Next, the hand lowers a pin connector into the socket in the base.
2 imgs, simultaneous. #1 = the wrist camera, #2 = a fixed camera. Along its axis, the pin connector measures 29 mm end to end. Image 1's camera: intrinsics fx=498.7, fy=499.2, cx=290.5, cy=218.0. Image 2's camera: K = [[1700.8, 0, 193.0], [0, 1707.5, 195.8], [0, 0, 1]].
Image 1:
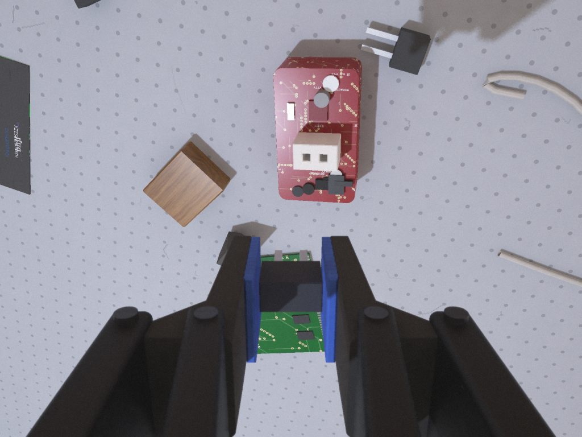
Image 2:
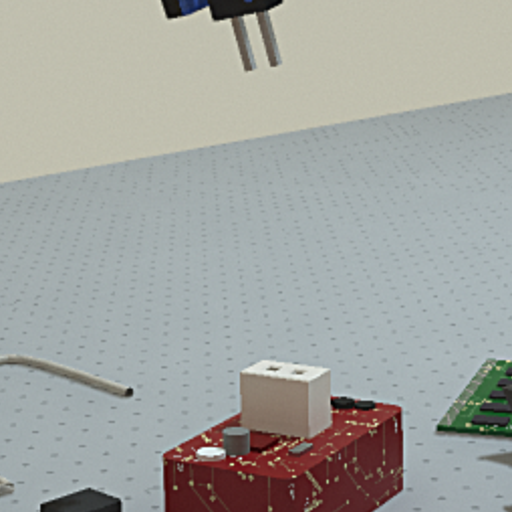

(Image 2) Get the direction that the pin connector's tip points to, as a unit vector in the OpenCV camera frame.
[0.27, 0.94, 0.21]

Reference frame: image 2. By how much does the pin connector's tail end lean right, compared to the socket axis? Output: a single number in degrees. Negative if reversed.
-14

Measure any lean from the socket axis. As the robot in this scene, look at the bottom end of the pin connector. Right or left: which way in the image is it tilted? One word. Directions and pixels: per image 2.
right

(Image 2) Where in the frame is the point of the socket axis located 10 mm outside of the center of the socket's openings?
(284, 333)

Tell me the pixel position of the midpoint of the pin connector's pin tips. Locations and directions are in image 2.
(263, 67)

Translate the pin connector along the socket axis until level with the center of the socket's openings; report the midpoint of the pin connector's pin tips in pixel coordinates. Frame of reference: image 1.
(322, 156)

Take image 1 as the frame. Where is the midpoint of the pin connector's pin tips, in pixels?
(291, 253)

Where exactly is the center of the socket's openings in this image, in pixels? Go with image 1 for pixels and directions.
(314, 158)

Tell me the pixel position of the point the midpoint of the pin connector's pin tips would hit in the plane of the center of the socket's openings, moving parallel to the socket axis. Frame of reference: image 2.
(271, 369)

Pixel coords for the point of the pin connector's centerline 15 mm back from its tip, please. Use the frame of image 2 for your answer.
(248, 12)

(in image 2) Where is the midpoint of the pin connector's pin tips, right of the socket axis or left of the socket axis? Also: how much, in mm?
left, 3.7 mm

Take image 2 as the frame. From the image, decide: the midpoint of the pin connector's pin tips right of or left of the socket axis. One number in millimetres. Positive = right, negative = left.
-3.7

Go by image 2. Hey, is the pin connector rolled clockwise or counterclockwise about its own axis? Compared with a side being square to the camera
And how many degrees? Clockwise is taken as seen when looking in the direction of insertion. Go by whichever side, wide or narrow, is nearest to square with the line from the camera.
clockwise, 32 deg

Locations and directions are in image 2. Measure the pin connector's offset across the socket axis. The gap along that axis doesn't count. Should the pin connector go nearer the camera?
Yes

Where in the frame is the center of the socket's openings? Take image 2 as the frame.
(285, 369)

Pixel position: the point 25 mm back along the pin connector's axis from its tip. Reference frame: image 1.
(291, 290)
